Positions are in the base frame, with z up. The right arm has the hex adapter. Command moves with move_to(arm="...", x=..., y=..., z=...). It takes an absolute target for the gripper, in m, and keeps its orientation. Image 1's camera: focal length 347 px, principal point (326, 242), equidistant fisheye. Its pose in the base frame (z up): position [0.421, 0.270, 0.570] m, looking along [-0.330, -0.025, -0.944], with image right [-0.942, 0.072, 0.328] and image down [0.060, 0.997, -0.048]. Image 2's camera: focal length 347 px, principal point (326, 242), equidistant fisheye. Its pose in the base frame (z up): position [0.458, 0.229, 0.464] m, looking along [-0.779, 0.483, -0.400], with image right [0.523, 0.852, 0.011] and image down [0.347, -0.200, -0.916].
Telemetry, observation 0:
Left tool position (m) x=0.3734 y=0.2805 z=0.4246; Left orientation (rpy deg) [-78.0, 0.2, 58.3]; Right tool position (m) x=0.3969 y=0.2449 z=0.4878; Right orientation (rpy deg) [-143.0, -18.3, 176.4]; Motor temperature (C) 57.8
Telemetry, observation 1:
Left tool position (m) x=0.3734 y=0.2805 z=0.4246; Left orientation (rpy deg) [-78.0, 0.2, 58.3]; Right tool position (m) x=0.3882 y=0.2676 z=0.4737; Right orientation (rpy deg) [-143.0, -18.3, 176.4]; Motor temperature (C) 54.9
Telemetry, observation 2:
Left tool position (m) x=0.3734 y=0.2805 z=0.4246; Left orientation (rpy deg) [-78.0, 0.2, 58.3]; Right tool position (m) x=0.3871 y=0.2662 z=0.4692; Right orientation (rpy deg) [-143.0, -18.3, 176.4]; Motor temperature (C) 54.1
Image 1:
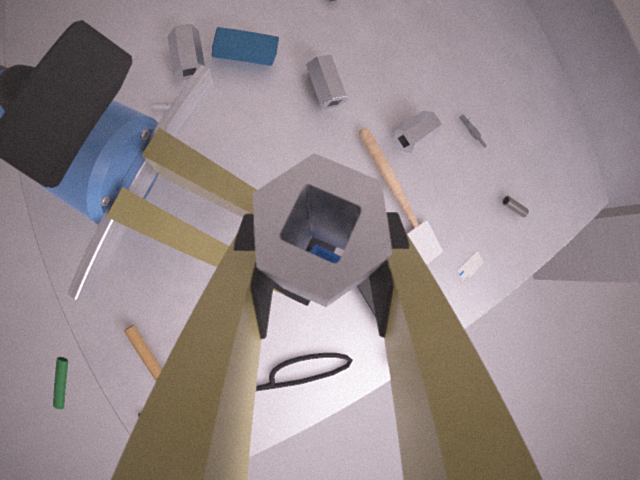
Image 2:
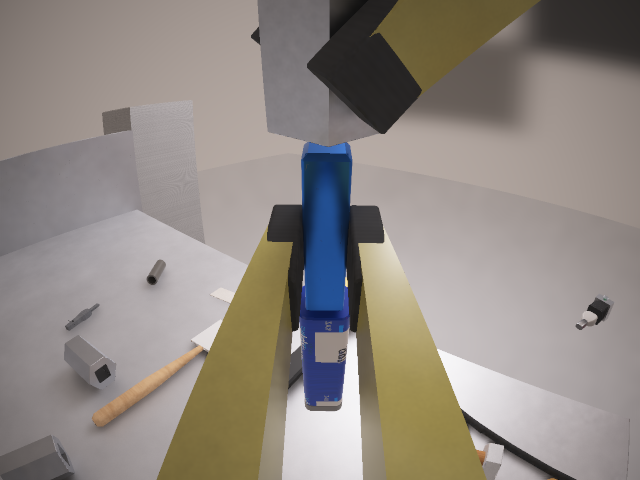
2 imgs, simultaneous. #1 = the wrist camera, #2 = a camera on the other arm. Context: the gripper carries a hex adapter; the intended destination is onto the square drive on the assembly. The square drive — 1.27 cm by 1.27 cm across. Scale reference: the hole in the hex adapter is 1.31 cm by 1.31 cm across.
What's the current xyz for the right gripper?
x=0.3871 y=0.2662 z=0.4692
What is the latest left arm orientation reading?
[-78.0, 0.2, 58.3]
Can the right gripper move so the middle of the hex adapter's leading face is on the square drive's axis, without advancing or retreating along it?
move_to(arm="right", x=0.3854, y=0.2673, z=0.4697)
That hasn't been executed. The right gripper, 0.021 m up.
move_to(arm="right", x=0.3871, y=0.2662, z=0.4902)
